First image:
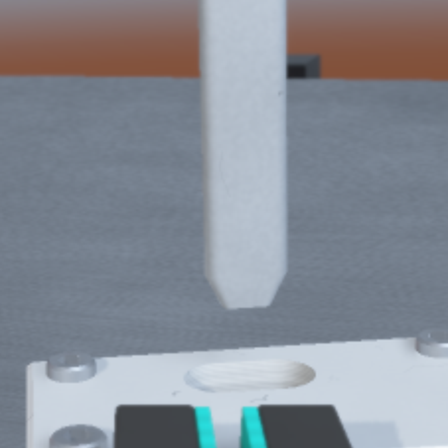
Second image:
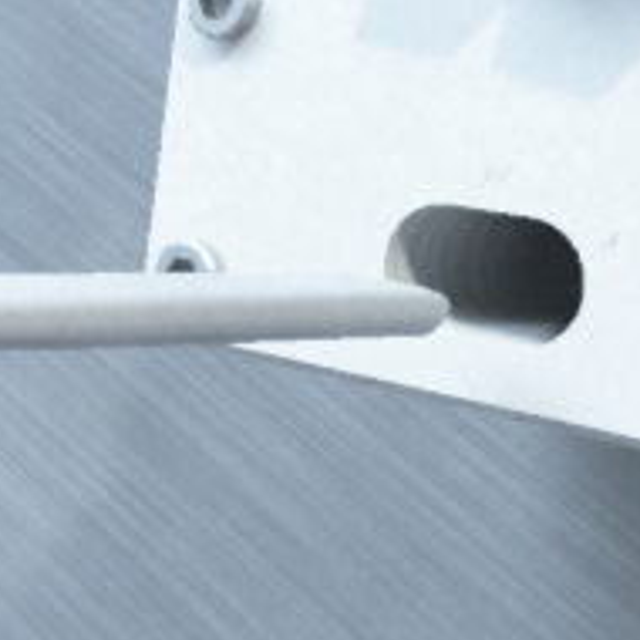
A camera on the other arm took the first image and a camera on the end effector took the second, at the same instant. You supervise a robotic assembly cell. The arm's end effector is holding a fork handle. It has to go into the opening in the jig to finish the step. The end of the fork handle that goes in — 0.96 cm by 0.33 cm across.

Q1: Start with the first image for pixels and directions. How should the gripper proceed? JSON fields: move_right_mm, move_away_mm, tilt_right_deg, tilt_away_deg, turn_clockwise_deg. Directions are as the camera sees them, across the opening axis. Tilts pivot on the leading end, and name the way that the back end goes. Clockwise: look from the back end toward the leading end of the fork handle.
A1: {"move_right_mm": 0.3, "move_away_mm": -1.9, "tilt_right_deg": 0, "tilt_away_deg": 0, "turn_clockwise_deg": 0}
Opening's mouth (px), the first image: (249, 375)
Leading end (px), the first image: (246, 305)
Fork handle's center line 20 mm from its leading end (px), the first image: (244, 137)
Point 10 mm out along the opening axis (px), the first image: (248, 295)
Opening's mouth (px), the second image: (481, 274)
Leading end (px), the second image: (411, 302)
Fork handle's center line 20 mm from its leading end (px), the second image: (234, 306)
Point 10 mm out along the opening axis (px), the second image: (401, 275)
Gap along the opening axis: 8.1 mm
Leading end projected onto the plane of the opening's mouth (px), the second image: (476, 300)
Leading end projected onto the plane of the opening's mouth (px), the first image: (247, 369)
